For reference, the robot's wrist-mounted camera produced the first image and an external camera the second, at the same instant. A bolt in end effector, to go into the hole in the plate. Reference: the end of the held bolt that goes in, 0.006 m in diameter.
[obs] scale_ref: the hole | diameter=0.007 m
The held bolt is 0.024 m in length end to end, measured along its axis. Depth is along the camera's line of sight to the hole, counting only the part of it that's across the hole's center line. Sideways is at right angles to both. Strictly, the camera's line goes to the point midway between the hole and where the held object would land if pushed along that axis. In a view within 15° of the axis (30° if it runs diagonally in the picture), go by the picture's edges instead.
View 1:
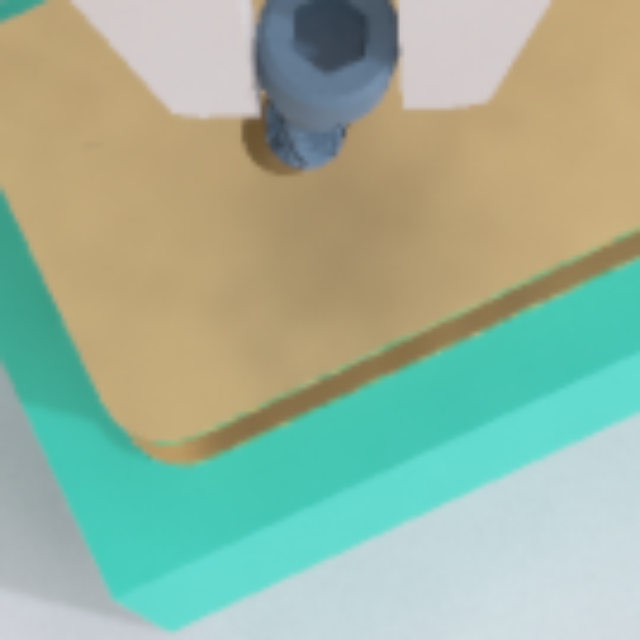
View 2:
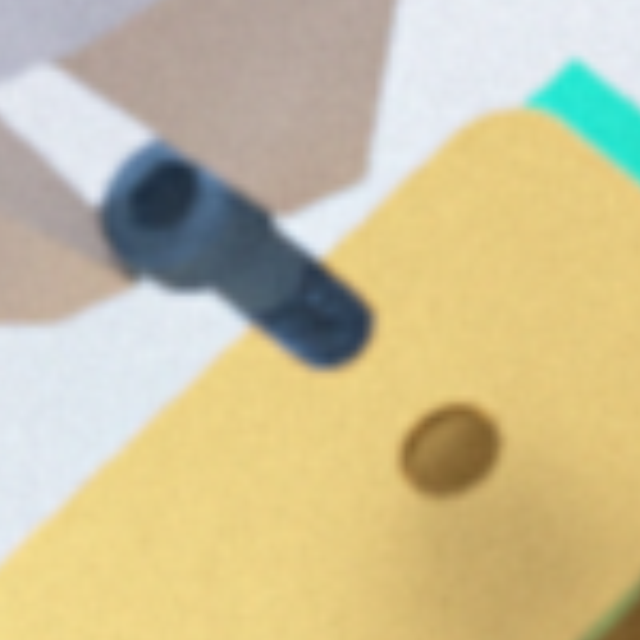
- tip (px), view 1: (304, 131)
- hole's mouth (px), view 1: (286, 131)
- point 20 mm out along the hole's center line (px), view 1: (268, 56)
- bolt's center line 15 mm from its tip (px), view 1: (319, 71)
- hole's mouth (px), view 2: (450, 450)
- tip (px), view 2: (335, 332)
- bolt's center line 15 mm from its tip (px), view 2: (229, 247)
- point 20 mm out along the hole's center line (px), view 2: (353, 328)
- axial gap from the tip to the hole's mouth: 14.2 mm
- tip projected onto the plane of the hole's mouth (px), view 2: (404, 418)
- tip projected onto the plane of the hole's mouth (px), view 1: (313, 178)
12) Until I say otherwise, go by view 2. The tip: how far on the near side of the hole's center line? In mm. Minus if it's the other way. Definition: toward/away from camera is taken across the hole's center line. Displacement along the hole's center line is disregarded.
-4.2
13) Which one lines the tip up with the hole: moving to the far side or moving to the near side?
near side
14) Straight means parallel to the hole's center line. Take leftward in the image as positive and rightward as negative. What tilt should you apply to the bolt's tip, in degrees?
7°
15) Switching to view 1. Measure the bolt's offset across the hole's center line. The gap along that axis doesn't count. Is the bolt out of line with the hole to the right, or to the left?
right
